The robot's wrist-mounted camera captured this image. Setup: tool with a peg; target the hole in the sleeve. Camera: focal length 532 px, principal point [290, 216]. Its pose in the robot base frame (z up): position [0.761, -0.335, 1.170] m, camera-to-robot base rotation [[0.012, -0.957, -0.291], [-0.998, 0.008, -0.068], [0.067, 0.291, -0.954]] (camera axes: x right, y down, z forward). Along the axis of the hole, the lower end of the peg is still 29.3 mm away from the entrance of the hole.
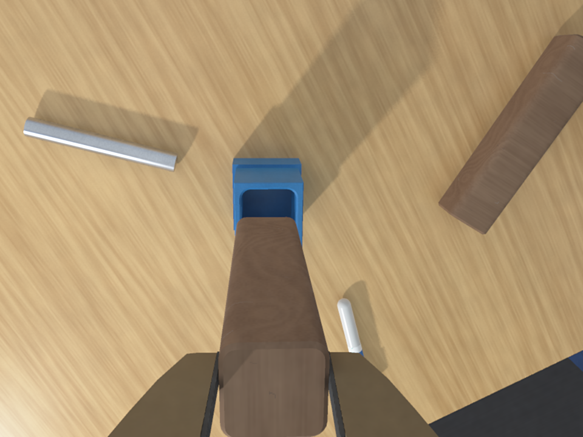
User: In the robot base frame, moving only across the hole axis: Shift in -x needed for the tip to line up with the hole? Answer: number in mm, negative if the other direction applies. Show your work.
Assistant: Move right ≈ 2.3 mm, along [0.08, -1.00, 0.00]
Move away from the camera ≈ -4.5 mm, along [-1.00, -0.08, 0.00]
x: 2.3 × 0.08 + -4.5 × -1.0 = 4.7 mm
Answer: -4.7
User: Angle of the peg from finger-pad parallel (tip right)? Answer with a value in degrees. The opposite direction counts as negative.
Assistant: -2
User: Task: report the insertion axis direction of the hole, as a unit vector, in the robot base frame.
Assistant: [0.00, 0.00, -1.00]
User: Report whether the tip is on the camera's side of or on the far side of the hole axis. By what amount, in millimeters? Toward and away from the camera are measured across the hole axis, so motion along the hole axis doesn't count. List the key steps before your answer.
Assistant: Tip at [266, 245], hole at [268, 216]
Gap along the axis ≈ 29.3 mm
Pushed straight in, it lands at [265, 225]
Its miss has a component of 8.6 px away from the camera
Scale that way ≈ 1.92 px/mm
Offset = 8.6 / 1.92 = 4.5 mm
Answer: 4.5 mm to the far side
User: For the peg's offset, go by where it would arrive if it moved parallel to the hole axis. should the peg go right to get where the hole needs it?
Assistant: yes
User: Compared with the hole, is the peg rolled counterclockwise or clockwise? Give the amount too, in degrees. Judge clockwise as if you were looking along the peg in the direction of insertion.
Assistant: 0°
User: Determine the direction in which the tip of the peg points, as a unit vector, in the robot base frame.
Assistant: [-0.03, -0.01, -1.00]
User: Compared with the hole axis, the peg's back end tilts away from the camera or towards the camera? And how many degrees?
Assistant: 2° towards
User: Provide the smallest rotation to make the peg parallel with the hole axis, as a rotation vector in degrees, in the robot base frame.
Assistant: [0, -2, 0]
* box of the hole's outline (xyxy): [241, 189, 296, 241]
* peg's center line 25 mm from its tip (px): [267, 264]
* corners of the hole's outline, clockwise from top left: [241, 189], [296, 189], [295, 241], [242, 241]
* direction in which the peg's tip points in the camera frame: [-0.06, -0.26, 0.96]
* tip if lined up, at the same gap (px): [270, 235]
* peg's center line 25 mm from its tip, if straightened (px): [268, 266]
